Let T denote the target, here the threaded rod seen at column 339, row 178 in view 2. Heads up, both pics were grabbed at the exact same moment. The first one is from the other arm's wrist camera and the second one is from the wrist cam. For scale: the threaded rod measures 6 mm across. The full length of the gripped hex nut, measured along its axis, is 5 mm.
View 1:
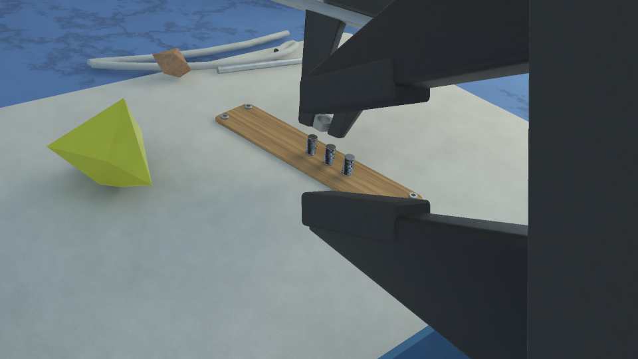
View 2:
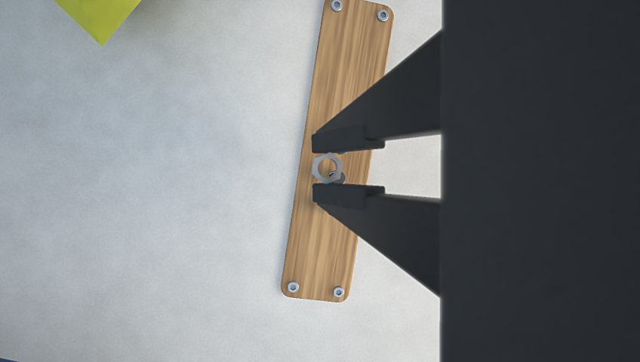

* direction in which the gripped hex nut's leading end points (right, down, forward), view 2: [-0.11, -0.08, 0.99]
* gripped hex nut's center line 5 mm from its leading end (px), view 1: [323, 119]
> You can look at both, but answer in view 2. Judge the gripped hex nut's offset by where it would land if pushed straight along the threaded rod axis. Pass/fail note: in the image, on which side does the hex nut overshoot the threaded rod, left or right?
Left
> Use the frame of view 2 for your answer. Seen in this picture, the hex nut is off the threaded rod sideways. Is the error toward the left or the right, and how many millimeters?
Toward the left, 7.1 mm
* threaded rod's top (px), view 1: [331, 146]
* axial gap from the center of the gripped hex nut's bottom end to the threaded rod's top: 14.1 mm
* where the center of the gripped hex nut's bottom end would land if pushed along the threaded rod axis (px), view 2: [321, 167]
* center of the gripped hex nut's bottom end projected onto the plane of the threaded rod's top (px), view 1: [318, 149]
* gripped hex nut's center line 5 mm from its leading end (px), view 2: [327, 168]
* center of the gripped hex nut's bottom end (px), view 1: [322, 127]
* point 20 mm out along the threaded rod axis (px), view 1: [336, 115]
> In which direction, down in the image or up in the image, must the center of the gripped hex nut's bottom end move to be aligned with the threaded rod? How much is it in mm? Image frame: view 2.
down, 4.1 mm
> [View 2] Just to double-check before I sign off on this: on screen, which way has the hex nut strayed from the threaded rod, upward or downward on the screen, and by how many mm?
Upward, 4.1 mm
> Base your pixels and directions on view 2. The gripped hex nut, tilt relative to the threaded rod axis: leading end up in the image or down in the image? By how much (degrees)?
up, 2 deg
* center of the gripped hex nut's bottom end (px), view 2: [326, 167]
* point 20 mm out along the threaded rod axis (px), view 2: [348, 179]
